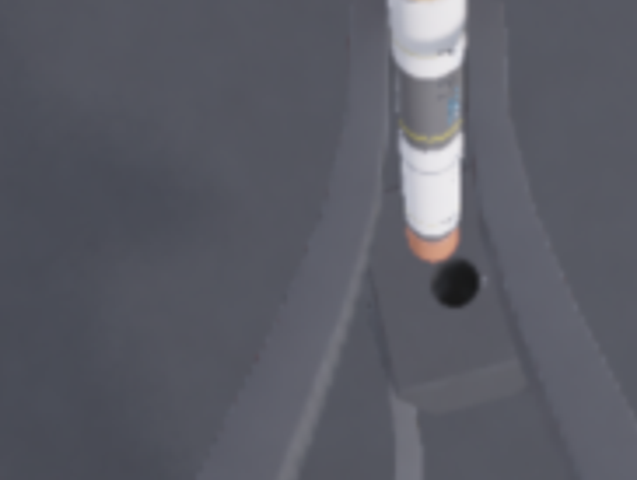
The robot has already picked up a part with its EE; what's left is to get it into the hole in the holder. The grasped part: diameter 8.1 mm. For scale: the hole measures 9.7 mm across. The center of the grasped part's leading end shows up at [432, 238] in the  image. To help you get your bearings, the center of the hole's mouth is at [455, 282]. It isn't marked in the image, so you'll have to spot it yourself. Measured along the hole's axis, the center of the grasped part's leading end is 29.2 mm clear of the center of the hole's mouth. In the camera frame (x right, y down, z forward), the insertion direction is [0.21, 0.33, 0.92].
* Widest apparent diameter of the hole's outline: 52 px
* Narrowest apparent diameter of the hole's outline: 50 px
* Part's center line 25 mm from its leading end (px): [431, 193]
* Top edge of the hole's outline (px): [454, 257]
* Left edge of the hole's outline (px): [429, 283]
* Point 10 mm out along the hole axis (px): [445, 273]
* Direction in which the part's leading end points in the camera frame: [0.03, 0.41, 0.91]
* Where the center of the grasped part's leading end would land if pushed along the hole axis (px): [462, 268]
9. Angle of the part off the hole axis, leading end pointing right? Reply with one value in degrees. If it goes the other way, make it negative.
-10.7
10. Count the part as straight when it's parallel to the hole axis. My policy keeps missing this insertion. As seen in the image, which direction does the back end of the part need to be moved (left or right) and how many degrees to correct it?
Left, 10.7 degrees
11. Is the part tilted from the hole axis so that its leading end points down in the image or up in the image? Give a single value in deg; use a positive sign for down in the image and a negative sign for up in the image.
4.1
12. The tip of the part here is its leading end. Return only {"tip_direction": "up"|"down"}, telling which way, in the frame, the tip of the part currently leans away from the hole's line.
{"tip_direction": "down"}
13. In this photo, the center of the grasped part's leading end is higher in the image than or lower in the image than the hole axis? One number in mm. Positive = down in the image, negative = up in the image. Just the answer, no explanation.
-3
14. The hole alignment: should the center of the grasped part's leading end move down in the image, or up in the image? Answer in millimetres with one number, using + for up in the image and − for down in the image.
-3
